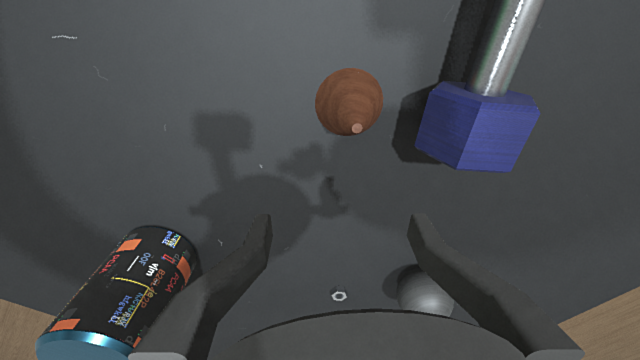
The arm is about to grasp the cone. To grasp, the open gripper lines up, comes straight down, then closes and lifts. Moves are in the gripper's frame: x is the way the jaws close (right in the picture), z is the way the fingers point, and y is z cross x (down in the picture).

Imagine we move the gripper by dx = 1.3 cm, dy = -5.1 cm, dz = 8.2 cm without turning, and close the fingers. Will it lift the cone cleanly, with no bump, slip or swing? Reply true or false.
false

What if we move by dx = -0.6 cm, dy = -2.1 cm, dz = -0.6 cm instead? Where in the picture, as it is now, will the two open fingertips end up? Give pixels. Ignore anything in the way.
(249, 195) and (407, 195)

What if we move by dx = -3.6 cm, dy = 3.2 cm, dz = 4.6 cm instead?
(231, 216) and (325, 216)

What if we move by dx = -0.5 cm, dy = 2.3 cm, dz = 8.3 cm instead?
(283, 175) and (364, 174)

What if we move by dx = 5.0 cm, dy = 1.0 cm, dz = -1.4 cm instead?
(387, 267) and (531, 266)

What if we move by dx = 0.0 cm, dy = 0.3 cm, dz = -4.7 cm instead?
(250, 338) and (450, 337)

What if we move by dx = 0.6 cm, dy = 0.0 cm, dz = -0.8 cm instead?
(283, 239) and (428, 239)

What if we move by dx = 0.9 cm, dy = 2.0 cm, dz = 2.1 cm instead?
(297, 228) and (408, 228)
